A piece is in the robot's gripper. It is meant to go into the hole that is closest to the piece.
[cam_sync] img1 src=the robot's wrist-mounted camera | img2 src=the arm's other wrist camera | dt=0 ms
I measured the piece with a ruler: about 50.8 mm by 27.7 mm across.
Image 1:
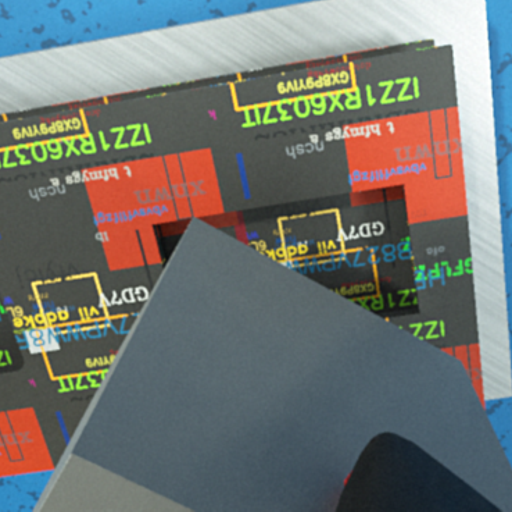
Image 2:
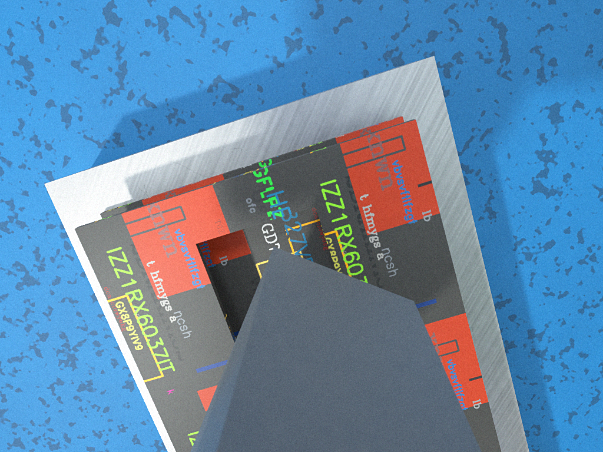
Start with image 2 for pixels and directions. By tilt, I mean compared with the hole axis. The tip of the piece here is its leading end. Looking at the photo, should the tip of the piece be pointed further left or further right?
It should be pointed further left.

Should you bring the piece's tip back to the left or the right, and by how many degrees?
The left, 2°

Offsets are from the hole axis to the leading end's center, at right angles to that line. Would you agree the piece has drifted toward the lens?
Yes

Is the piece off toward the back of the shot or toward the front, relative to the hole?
Toward the front

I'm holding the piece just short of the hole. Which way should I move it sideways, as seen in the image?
Left.

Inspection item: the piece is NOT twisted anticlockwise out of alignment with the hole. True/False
True

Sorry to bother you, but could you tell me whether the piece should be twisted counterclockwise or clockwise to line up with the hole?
Counterclockwise
